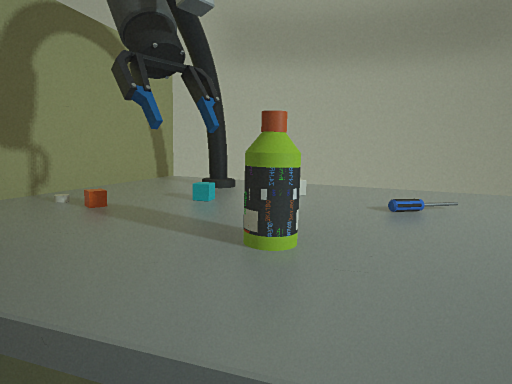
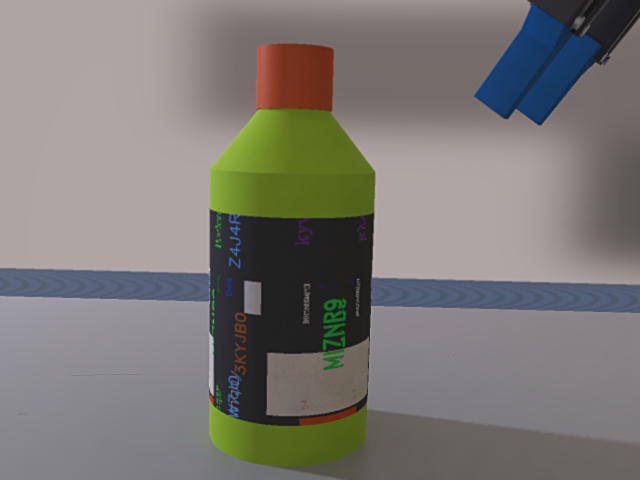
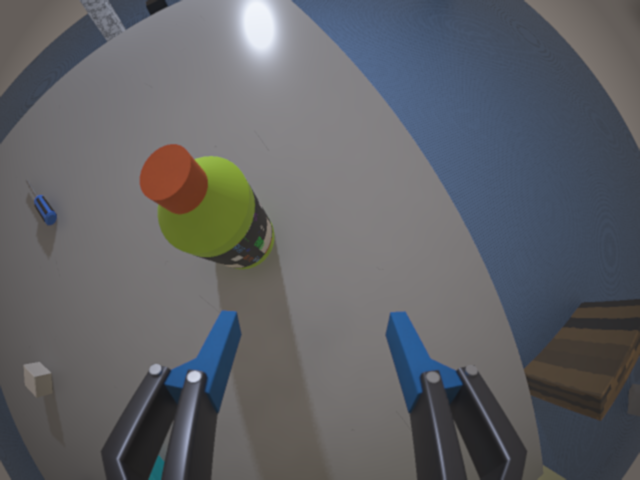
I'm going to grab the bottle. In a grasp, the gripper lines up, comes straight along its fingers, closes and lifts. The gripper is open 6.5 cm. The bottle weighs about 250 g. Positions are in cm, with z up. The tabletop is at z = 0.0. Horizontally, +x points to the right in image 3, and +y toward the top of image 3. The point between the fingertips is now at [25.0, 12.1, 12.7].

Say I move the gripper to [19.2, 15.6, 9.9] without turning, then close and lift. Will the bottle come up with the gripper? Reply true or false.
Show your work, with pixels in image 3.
Open fingertips: [164, 253] and [266, 255]
Their height above the table: 9.9 cm
Way in: clear.
The fingers overlap it by 0.4 cm from their tips.
They meet a corner or a slope.
That's too steep for friction to hold.
Answer: false

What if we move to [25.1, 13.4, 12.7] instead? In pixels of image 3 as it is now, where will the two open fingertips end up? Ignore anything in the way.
[240, 296] and [388, 296]

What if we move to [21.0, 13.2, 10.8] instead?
[181, 295] and [298, 301]

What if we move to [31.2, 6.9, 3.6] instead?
[350, 374] and [427, 367]

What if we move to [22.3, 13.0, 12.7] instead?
[184, 300] and [325, 306]
